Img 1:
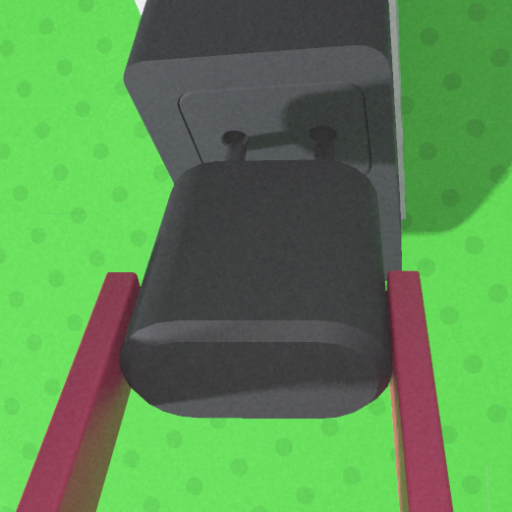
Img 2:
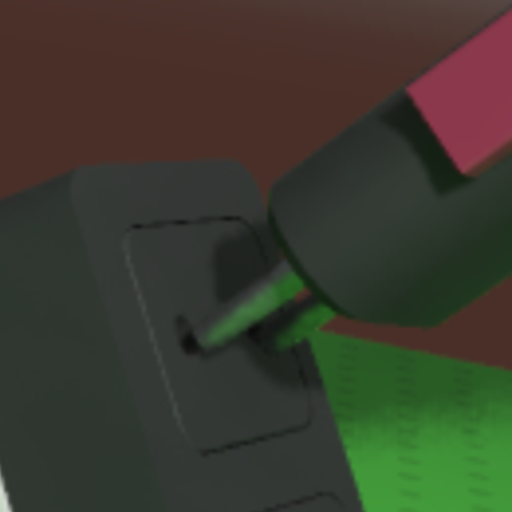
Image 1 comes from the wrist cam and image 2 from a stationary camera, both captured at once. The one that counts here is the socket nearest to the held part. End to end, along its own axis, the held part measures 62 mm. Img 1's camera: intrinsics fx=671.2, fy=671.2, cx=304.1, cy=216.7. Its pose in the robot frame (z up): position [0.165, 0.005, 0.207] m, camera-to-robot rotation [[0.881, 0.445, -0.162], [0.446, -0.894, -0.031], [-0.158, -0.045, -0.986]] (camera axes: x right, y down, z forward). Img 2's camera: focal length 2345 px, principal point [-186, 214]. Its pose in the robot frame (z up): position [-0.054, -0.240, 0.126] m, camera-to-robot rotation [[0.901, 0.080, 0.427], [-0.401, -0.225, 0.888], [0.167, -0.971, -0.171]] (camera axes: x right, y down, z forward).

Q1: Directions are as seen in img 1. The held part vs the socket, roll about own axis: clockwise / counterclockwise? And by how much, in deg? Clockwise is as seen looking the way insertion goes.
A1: clockwise, 5.5 deg
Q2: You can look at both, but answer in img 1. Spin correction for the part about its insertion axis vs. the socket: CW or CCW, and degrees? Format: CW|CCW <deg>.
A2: CCW 5.5
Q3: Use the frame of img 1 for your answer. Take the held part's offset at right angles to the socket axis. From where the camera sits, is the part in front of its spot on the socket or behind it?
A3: behind
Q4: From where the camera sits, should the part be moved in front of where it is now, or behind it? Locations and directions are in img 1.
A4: in front
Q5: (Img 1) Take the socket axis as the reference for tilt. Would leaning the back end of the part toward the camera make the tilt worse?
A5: Yes
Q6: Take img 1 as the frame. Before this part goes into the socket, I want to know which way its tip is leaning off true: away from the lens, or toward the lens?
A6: Away from the lens
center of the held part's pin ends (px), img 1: [280, 148]
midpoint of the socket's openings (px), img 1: [278, 138]
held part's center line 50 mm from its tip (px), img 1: [260, 320]
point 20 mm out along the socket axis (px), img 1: [270, 214]
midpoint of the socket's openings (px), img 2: [222, 330]
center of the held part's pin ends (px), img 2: [233, 343]
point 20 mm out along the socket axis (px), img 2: [354, 284]
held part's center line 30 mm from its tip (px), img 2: [413, 215]
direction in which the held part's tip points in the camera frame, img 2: [-0.68, 0.57, 0.46]
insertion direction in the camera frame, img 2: [-0.75, 0.32, 0.58]
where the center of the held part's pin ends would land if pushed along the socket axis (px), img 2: [227, 345]
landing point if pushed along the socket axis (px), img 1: [280, 144]
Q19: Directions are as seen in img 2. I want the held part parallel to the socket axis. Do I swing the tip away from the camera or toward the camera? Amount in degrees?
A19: away, 5.1 deg
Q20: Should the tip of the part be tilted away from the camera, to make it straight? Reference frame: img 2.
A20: Yes
